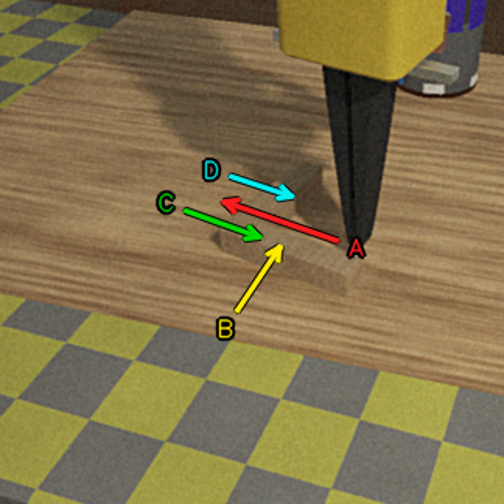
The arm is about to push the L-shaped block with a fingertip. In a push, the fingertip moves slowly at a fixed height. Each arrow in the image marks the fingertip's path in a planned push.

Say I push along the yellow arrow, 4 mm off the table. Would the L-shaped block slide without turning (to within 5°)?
Yes.

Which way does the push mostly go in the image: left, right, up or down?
up

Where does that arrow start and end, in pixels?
From (237, 310) to (279, 247)
